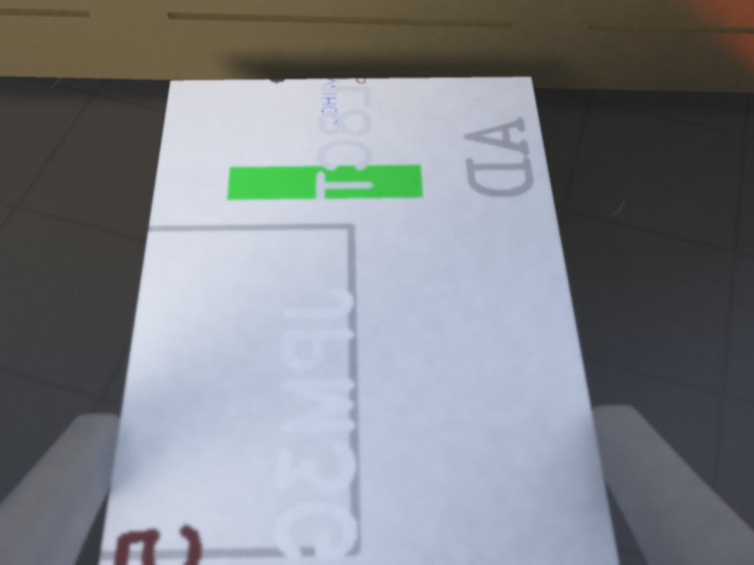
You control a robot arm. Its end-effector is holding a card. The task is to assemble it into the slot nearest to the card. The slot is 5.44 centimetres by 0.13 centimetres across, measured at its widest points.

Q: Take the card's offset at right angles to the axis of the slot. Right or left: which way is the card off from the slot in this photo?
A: It's off to the right.
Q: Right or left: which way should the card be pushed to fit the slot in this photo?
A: It should be pushed to the left.
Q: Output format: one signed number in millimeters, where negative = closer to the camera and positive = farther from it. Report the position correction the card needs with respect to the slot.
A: -0.9
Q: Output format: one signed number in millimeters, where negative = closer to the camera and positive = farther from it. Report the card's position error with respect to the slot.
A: 0.9
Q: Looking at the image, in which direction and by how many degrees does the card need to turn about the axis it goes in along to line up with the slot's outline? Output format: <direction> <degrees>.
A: clockwise 2.5
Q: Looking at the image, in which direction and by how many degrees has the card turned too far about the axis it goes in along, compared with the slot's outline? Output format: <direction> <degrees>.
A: counterclockwise 2.5
